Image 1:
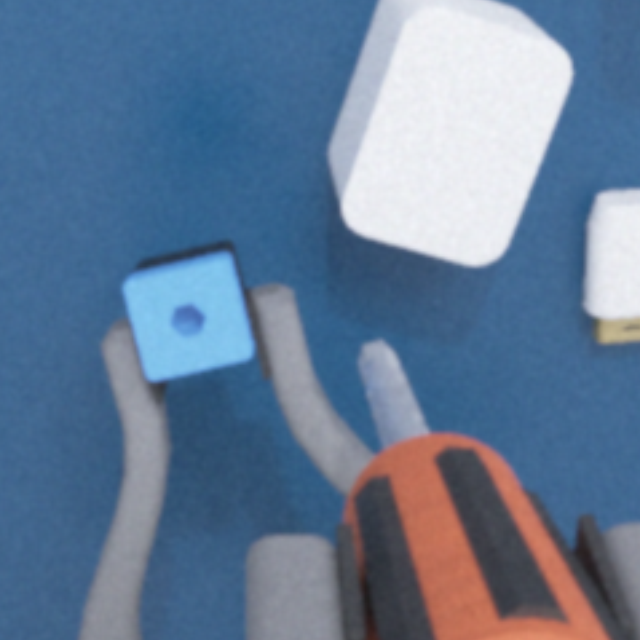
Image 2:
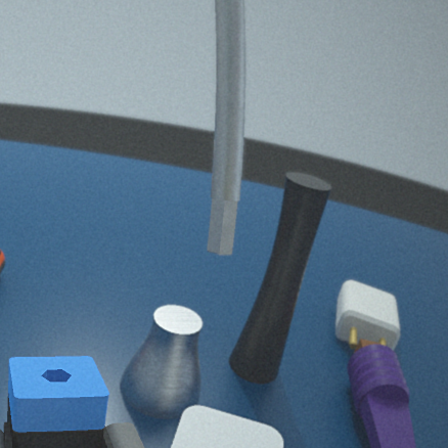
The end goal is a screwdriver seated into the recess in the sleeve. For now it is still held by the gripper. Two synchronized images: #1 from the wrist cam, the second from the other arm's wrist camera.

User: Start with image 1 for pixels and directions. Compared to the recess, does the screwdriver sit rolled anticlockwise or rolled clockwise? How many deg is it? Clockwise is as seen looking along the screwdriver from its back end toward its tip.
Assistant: 1° anticlockwise

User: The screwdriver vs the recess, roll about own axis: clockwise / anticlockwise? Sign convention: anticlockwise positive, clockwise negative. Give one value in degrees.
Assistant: +1
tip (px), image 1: (376,357)
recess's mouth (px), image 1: (188,320)
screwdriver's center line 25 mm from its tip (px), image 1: (392,401)
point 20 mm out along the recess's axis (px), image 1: (180,346)
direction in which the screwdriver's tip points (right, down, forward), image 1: [0.00, -0.06, 1.00]
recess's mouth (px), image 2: (56,375)
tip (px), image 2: (219,252)
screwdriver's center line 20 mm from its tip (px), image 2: (228,143)
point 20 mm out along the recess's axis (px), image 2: (62,281)
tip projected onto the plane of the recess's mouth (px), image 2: (197,385)
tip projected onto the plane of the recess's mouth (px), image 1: (362,320)
